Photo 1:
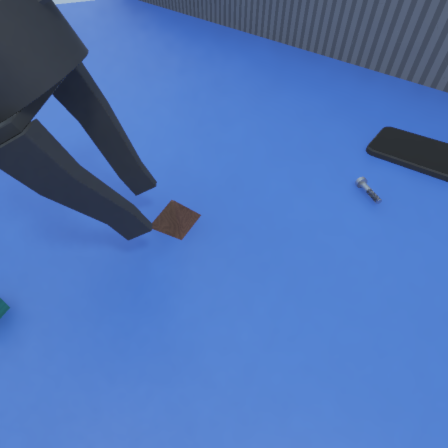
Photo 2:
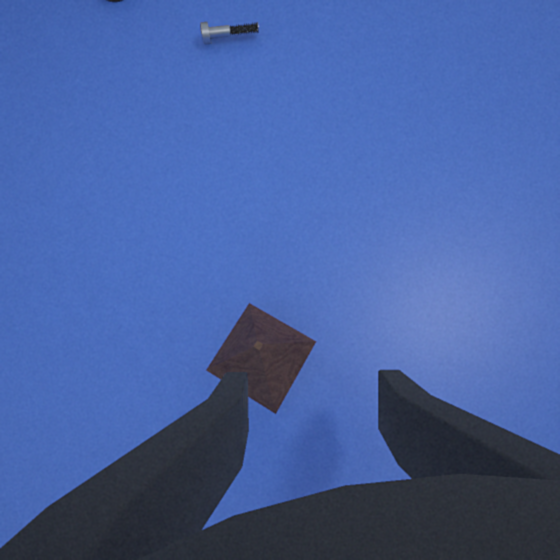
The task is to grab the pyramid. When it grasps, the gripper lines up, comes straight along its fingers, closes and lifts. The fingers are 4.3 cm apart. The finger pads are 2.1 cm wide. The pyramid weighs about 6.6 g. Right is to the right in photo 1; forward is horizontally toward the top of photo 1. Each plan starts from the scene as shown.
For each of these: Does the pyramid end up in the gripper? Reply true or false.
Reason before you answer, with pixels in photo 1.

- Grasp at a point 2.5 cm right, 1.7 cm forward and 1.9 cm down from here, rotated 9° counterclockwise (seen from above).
Open fingertips: (176, 196) and (183, 229)
Their height above the table: 1.5 cm
Way in: clear.
The fingers overlap it by 1.1 cm from their tips.
They meet a corner or a slope.
That's too steep for friction to hold.
Answer: false

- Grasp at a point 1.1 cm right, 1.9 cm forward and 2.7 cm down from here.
Open fingertips: (166, 201) and (164, 234)
Their height above the table: 0.8 cm
Way in: clear.
The fingers overlap it by 1.2 cm from their tips.
They meet a corner or a slope.
That's too steep for friction to hold.
Answer: false
